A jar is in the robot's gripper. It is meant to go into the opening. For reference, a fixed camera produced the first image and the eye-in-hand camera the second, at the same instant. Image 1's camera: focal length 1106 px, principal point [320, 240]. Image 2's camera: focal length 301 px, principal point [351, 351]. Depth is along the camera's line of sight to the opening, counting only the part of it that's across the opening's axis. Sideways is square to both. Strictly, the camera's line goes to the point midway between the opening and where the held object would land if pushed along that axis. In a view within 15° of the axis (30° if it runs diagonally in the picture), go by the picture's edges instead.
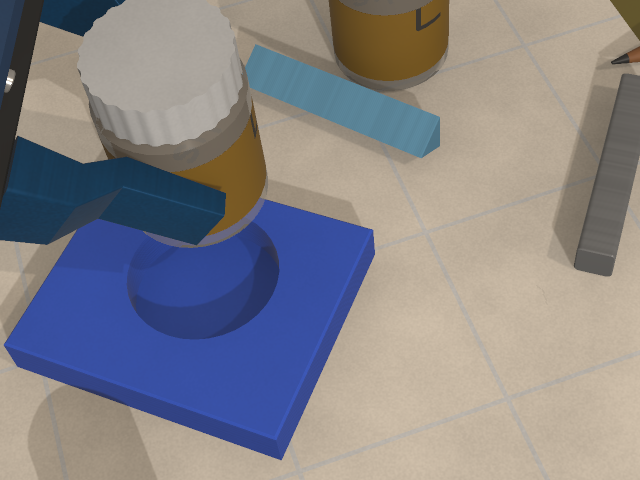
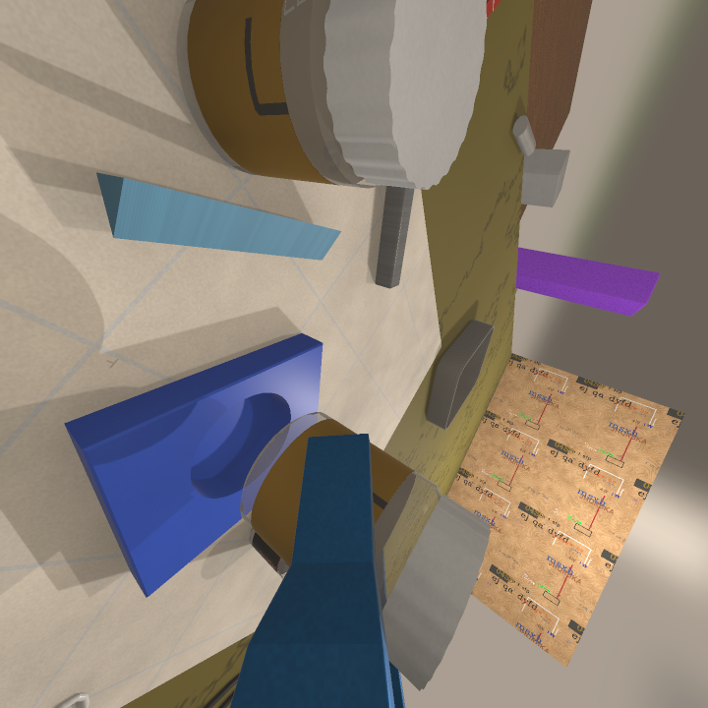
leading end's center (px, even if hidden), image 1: [198, 191]
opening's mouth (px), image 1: [202, 272]
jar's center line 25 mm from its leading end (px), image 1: [181, 133]
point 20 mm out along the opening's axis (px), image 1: [189, 230]
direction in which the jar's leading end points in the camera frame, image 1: [0.08, 0.54, 0.84]
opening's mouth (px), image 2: [248, 444]
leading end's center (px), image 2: [287, 462]
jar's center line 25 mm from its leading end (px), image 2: [351, 513]
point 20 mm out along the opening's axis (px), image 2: [284, 475]
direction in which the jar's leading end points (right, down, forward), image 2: [-0.80, -0.39, 0.46]
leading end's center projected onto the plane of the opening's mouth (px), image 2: [242, 426]
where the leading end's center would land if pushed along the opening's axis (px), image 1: [212, 242]
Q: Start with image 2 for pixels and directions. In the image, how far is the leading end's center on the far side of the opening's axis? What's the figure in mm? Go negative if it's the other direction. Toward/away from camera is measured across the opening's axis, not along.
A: -9.8
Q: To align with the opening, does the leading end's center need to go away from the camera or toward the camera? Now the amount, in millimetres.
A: away, 9.8 mm
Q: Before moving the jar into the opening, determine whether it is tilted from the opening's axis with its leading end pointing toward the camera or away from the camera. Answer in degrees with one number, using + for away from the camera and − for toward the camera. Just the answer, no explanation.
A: -3
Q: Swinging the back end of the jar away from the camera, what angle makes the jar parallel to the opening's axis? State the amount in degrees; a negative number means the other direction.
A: -3
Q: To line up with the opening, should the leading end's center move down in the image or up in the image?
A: down
